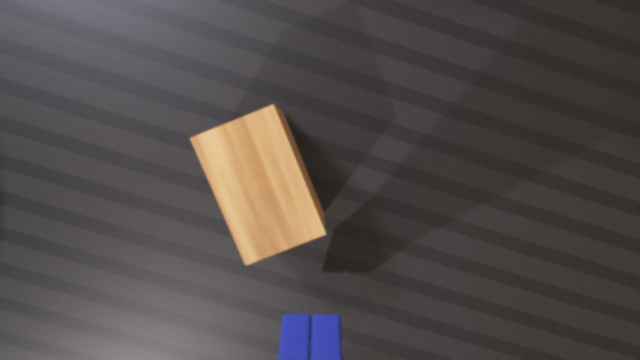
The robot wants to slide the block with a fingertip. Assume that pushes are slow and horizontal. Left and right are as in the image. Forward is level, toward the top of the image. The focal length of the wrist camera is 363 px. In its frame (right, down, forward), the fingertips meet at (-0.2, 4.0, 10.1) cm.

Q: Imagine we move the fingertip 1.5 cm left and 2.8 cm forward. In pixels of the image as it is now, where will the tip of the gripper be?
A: (256, 225)

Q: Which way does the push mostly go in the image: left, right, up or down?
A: up

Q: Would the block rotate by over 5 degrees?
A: Yes.
